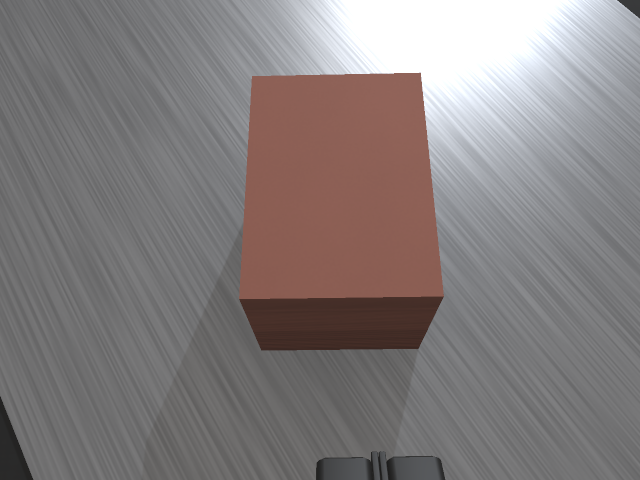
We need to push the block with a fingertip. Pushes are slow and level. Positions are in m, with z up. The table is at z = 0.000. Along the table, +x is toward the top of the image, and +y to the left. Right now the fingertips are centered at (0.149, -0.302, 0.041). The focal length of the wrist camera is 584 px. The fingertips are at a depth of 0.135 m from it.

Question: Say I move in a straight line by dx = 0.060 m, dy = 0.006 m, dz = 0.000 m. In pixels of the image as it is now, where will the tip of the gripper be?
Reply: (345, 240)

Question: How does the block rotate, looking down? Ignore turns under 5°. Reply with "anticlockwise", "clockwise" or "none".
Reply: none

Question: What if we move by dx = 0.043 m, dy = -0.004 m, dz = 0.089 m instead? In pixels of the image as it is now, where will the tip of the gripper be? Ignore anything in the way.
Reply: (437, 57)

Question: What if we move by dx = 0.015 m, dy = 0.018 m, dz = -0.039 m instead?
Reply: (308, 431)
